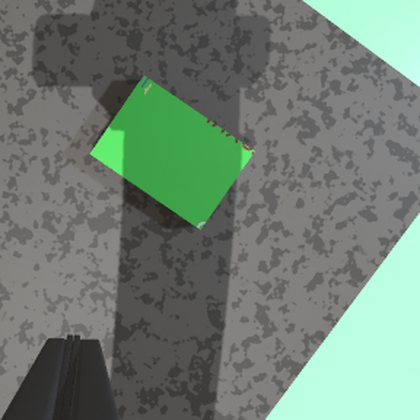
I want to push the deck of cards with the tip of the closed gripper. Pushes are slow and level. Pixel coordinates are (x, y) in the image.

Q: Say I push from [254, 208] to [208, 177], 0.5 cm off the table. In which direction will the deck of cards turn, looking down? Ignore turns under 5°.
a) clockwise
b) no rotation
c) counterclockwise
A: b
